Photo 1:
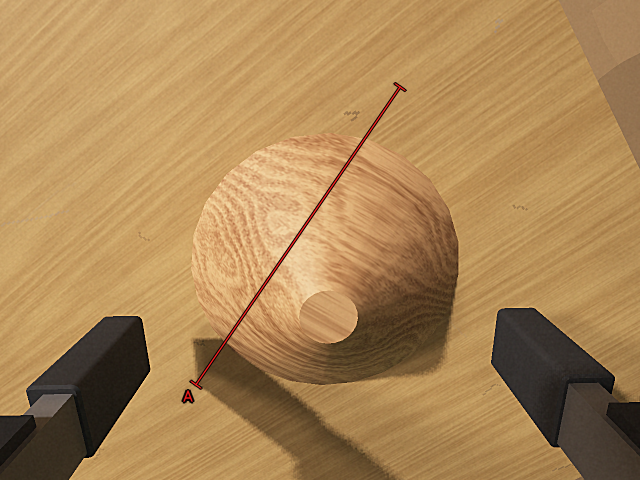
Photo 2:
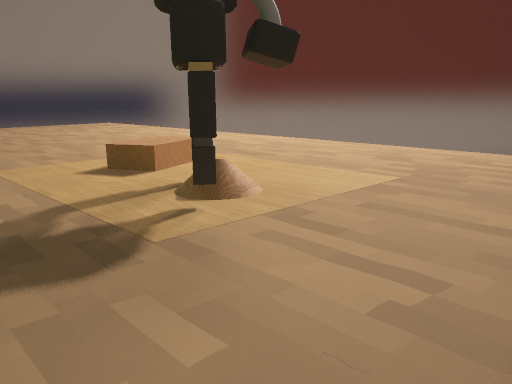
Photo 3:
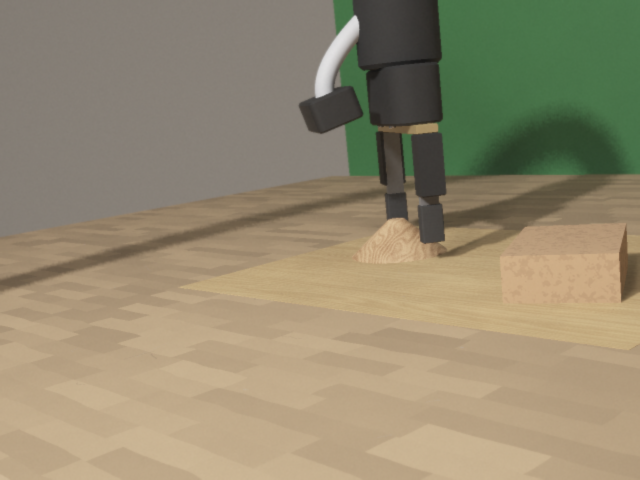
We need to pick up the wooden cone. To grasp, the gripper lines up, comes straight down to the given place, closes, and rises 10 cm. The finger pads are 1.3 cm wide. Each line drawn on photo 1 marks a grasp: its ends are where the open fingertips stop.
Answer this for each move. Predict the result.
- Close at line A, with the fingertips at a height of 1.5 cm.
It slips out of the fingers as they lift.
